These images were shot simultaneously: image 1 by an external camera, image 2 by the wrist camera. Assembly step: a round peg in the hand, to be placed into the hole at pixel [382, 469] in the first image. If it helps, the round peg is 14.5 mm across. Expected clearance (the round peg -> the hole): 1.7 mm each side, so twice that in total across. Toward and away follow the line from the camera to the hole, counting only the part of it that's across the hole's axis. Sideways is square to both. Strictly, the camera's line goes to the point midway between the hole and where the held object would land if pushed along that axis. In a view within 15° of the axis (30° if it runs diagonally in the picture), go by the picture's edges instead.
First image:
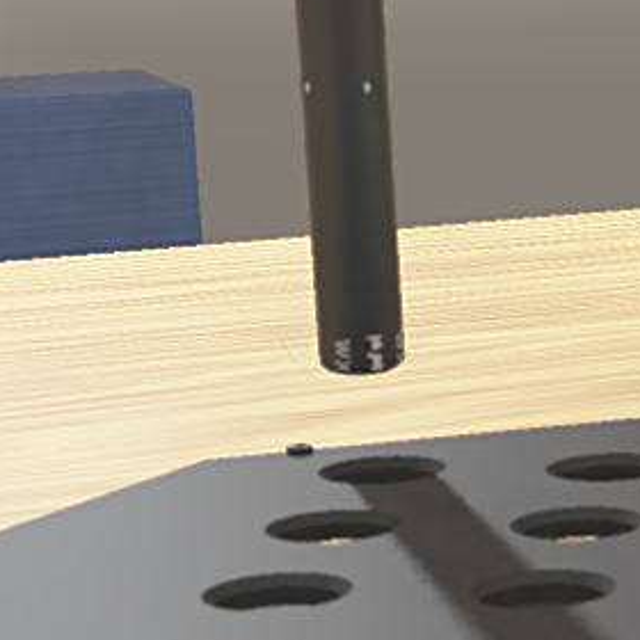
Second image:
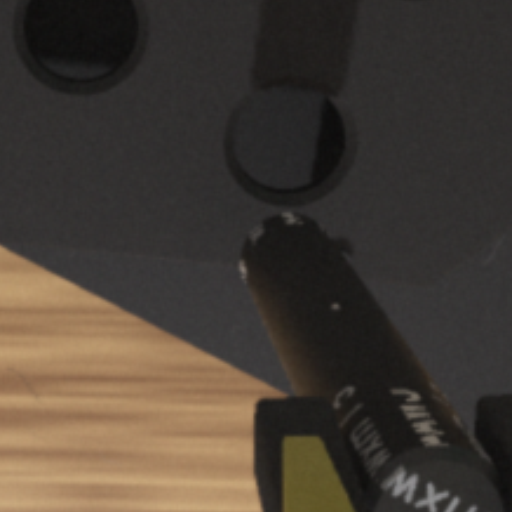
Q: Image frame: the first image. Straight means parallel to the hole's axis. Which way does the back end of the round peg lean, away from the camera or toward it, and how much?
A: Toward the camera, 4 degrees.

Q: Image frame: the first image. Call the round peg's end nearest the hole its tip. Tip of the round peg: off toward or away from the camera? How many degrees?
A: Away, 4°

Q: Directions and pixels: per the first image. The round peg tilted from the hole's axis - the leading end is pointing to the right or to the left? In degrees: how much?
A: 0°

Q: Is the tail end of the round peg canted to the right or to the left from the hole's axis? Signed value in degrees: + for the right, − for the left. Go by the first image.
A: 0

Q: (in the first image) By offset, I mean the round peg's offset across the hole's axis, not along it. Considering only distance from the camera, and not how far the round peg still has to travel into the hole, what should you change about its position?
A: Move it closer to the camera

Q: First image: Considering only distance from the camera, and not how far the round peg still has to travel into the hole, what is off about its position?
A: It is too far from the camera

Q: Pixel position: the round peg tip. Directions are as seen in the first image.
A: [362, 366]

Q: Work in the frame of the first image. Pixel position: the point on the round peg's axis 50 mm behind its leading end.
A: [343, 73]

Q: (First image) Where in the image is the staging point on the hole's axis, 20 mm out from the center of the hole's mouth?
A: [375, 351]

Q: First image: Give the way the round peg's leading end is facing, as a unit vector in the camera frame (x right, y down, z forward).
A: [0.00, 0.96, 0.29]

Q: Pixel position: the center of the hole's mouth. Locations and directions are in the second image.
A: [290, 142]

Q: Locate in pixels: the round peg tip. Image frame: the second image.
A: [287, 258]

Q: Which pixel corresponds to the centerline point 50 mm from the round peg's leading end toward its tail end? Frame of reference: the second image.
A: [348, 365]

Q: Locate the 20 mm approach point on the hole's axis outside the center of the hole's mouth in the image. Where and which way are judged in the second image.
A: [307, 177]

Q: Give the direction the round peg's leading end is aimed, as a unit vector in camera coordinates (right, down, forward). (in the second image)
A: [-0.02, -0.23, 0.97]

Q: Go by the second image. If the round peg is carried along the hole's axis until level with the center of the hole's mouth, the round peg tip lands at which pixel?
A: [275, 227]

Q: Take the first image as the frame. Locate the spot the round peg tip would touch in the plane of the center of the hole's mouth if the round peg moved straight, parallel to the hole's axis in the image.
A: [367, 452]
